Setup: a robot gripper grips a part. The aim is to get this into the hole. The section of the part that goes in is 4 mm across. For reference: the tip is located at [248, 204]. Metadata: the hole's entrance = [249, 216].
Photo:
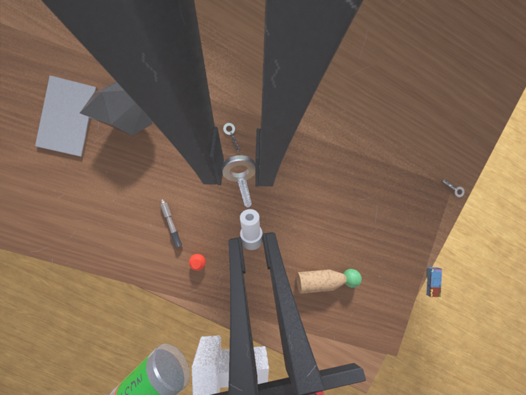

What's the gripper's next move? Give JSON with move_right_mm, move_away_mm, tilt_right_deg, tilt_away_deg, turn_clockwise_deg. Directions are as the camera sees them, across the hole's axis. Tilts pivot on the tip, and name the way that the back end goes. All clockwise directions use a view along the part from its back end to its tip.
{"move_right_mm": 0.2, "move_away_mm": -1.8, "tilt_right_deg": 4, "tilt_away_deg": 7, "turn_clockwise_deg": 0}
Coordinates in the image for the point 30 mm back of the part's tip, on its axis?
[239, 170]
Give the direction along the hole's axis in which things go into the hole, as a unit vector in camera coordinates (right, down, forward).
[0.01, 0.60, 0.80]
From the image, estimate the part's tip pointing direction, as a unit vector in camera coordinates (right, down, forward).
[0.06, 0.49, 0.87]
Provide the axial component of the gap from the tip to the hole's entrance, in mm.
9.8 mm
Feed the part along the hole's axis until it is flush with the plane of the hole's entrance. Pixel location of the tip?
[249, 214]
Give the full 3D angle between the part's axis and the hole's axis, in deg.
8 degrees
